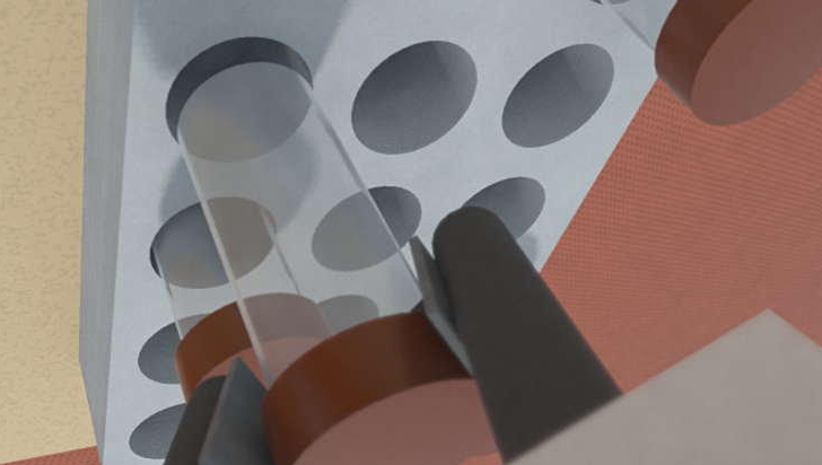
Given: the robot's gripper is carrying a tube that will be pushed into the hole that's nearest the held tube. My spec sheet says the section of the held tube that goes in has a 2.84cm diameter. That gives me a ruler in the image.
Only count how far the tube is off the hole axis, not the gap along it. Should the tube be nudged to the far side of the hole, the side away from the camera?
Yes
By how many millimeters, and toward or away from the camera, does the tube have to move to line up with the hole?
1.1 mm away from the camera.
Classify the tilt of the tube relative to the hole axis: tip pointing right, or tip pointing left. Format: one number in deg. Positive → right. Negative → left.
0
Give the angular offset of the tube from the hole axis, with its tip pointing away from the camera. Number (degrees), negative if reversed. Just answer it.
0
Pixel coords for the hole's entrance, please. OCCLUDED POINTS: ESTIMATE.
[241, 103]
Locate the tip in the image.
[247, 120]
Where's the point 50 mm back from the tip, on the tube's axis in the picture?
[334, 311]
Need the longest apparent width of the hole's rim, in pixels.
153 px
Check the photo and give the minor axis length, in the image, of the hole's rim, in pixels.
119 px
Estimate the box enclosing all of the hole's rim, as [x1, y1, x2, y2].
[165, 37, 312, 162]
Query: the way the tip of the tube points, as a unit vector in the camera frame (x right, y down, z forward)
[-0.36, -0.73, 0.58]
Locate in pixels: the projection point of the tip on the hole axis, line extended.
[250, 123]
